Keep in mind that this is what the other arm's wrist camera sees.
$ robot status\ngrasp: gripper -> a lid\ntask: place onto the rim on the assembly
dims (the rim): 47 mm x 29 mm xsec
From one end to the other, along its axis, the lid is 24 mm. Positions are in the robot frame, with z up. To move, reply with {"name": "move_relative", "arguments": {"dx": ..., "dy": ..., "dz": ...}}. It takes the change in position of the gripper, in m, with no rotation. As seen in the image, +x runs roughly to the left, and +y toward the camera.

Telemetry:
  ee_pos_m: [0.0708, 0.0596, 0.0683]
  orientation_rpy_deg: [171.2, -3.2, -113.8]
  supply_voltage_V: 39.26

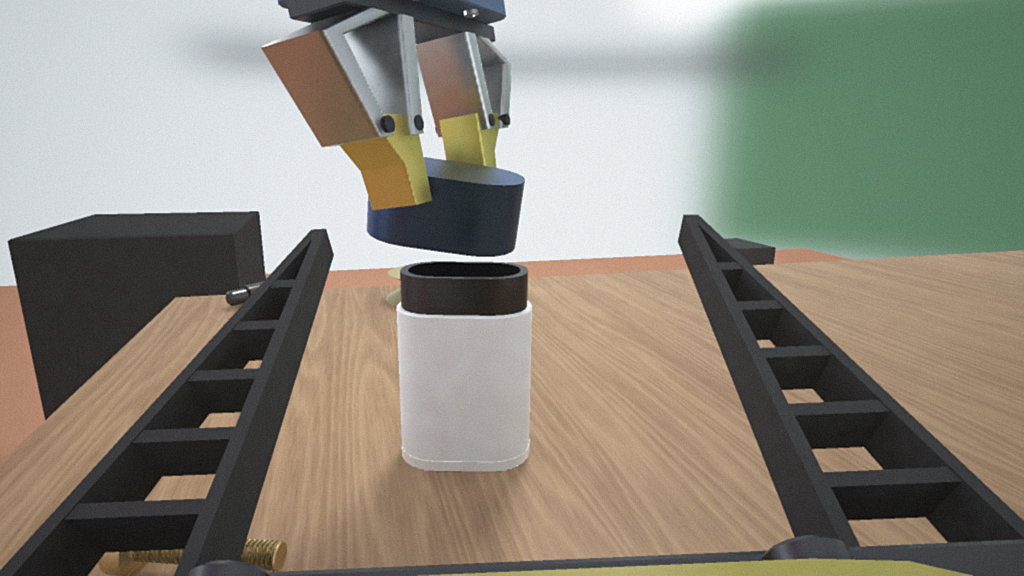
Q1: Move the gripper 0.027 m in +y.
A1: {"name": "move_relative", "arguments": {"dx": 0.0000, "dy": 0.0270, "dz": 0.0000}}
